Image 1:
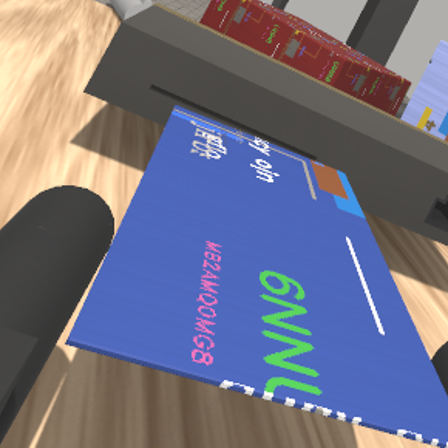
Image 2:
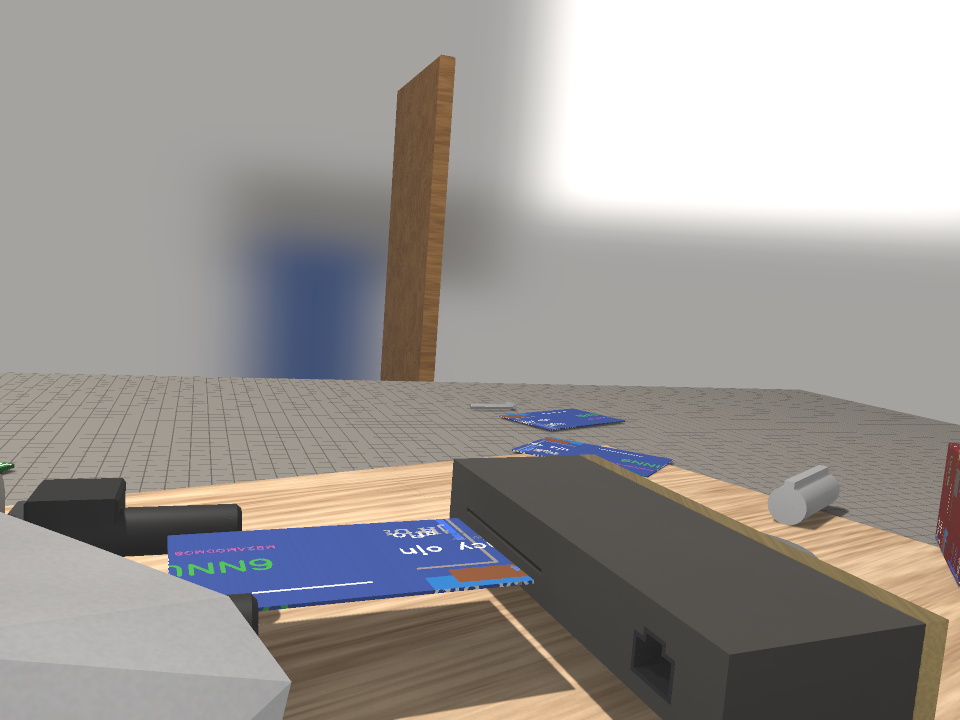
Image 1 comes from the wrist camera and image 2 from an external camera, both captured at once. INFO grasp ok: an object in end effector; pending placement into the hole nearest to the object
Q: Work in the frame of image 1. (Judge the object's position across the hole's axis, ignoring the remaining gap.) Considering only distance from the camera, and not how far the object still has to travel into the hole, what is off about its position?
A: It is too far from the camera

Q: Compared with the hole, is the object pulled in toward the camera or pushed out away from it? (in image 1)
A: Pushed out

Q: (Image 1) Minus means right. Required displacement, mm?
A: 7 mm
